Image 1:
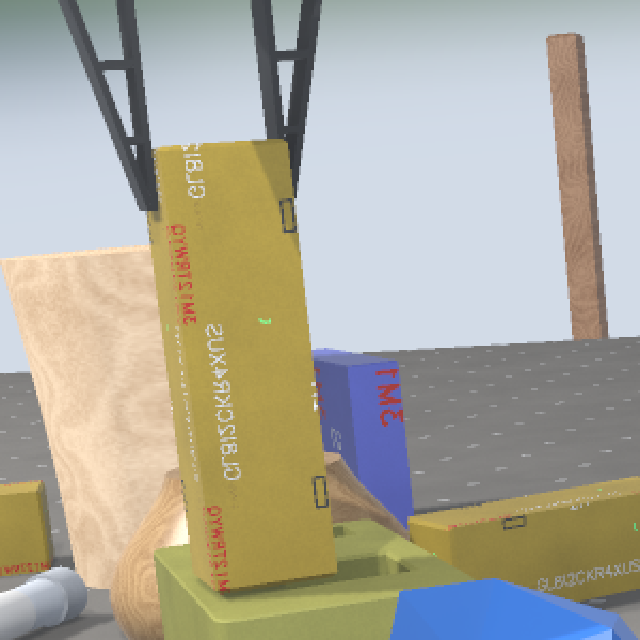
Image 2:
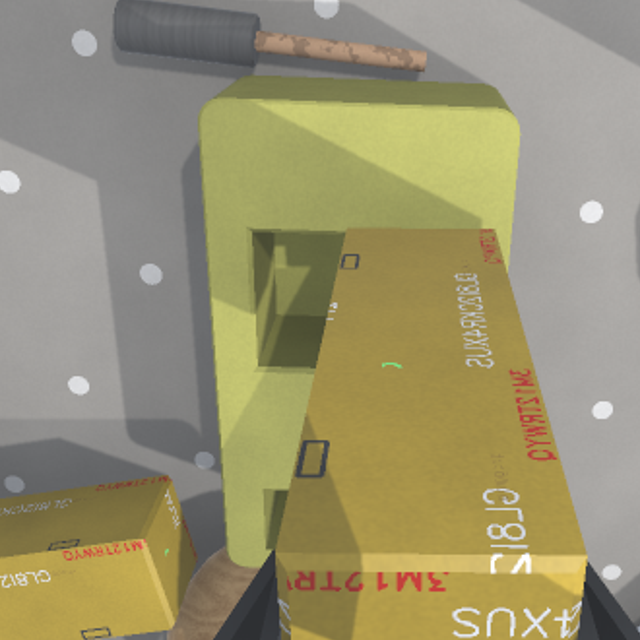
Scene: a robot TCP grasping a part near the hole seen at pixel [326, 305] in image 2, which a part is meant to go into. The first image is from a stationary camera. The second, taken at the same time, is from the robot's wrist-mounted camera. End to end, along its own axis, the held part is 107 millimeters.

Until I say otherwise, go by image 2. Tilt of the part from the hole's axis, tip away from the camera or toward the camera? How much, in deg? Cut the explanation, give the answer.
1° toward
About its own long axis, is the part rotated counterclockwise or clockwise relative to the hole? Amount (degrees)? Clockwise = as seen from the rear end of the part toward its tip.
2° counterclockwise
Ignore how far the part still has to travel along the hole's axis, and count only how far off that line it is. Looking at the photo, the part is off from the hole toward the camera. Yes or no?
Yes
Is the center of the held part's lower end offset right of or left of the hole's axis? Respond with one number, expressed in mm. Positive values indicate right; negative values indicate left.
20
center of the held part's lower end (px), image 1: (264, 577)
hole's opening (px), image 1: (340, 568)
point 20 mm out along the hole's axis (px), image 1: (331, 492)
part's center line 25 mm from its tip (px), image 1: (252, 479)
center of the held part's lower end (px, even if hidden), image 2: (419, 295)
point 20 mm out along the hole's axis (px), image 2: (317, 342)
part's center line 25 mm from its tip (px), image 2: (421, 344)
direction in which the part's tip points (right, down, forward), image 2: [0.00, -0.45, 0.90]
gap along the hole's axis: 1 mm
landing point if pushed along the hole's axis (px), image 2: (419, 293)
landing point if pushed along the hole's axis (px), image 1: (265, 582)
